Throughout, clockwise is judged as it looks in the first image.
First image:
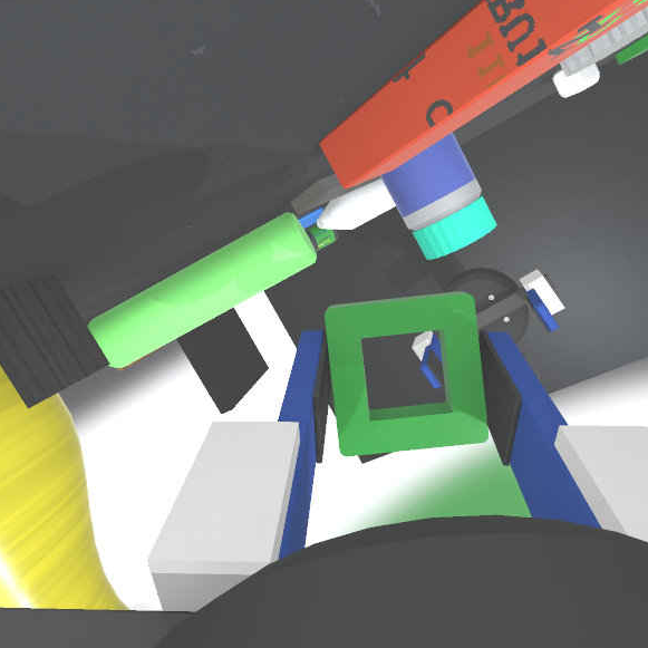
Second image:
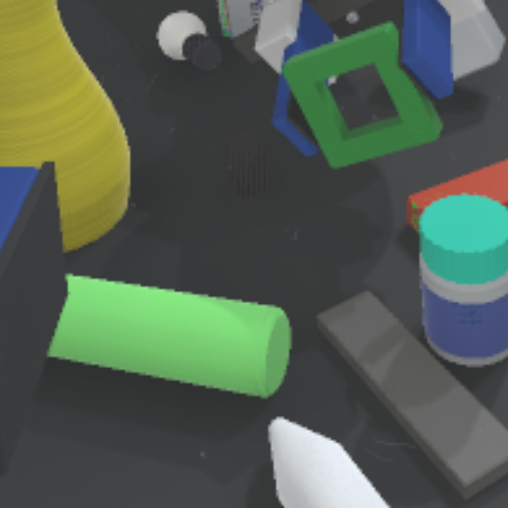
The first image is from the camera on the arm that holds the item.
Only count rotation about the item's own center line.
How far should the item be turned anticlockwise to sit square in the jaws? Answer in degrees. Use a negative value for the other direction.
-7
